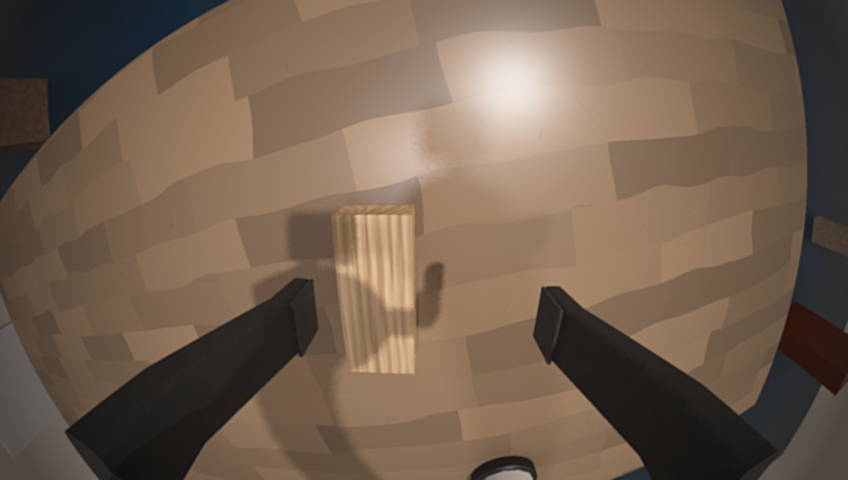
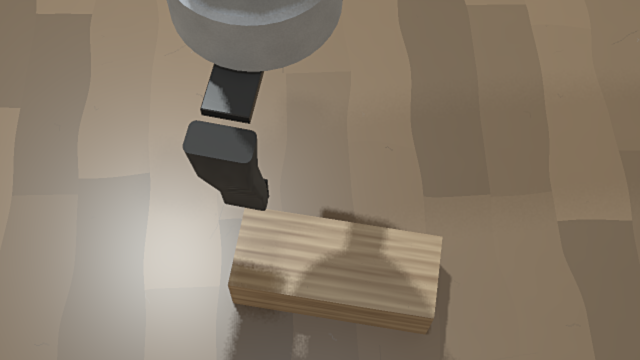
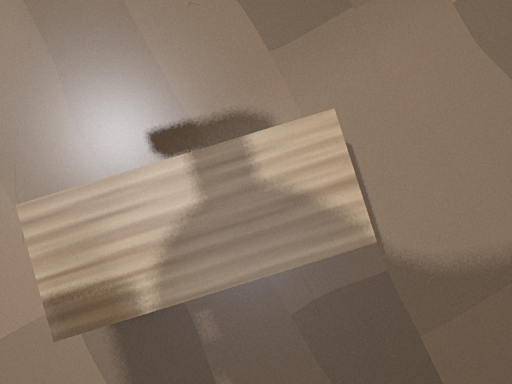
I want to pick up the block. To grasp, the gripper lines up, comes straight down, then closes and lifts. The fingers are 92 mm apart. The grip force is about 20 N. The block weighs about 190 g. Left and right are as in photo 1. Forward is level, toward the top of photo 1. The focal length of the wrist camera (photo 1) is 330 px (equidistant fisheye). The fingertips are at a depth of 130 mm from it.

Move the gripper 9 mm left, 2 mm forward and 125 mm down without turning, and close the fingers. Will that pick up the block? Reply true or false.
false

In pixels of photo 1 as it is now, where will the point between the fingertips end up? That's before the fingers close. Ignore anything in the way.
[415, 230]

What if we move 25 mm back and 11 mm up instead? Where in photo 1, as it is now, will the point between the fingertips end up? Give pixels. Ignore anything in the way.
[426, 376]

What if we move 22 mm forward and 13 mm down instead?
[427, 248]

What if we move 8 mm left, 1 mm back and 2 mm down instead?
[405, 310]

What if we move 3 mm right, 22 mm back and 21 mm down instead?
[432, 330]

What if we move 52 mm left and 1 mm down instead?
[304, 305]

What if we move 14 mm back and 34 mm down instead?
[427, 302]

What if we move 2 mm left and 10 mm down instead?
[422, 300]

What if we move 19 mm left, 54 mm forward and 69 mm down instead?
[393, 164]
